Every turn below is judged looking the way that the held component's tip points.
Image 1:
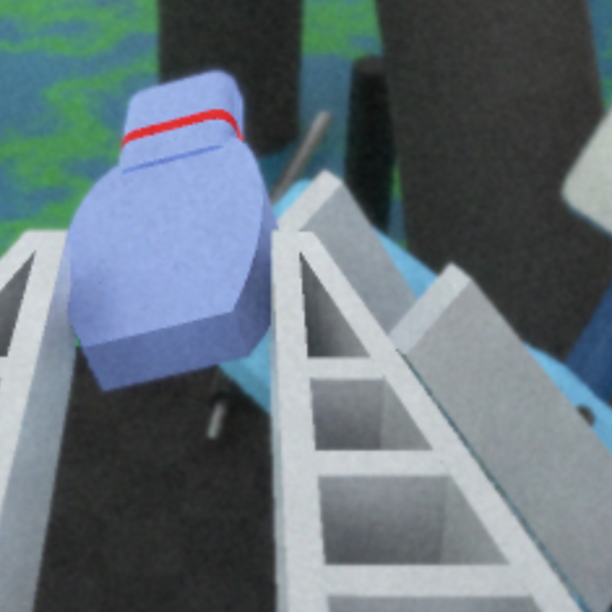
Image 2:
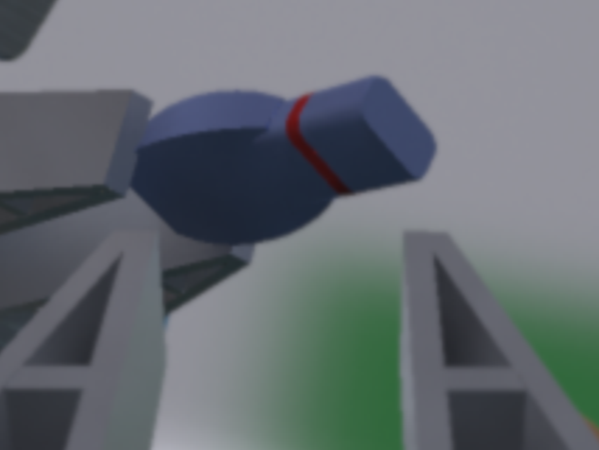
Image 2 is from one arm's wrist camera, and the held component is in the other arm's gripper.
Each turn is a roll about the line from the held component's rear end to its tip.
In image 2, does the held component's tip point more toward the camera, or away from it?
Toward
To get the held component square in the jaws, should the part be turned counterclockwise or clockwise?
Clockwise
